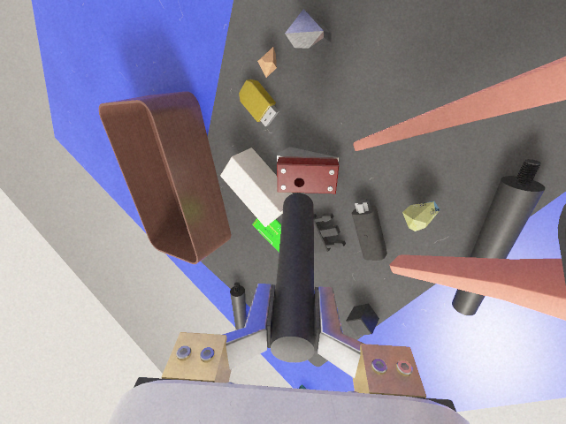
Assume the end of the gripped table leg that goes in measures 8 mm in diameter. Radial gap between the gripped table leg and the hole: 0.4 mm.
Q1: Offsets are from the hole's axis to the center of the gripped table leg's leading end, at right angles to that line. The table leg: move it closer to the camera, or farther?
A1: Farther

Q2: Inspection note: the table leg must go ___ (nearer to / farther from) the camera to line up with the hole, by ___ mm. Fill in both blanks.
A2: Farther from, 2.6 mm
